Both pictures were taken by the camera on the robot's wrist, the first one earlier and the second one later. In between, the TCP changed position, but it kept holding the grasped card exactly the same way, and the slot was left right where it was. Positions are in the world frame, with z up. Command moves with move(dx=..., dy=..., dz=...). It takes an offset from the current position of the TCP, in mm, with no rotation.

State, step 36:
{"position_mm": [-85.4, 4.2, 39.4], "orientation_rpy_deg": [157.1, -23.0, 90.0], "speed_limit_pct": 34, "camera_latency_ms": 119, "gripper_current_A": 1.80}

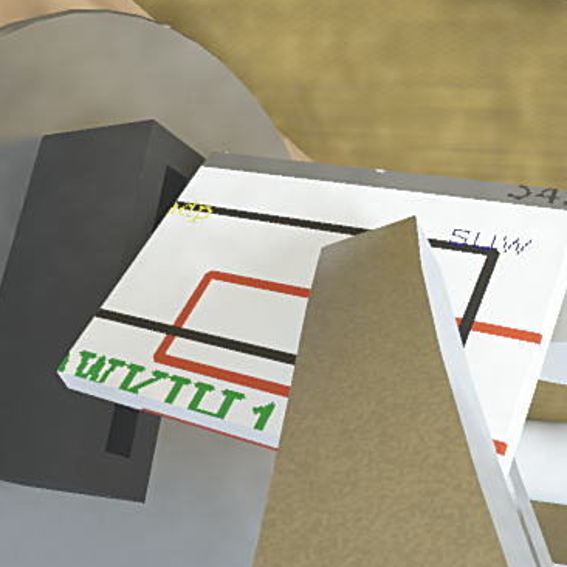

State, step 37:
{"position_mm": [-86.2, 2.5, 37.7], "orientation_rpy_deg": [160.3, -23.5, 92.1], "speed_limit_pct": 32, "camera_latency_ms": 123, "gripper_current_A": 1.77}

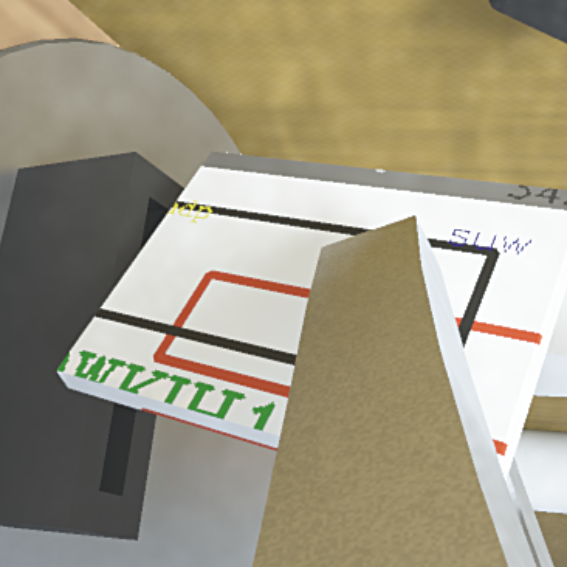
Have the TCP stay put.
move(dx=0.0, dy=0.0, dz=0.0)
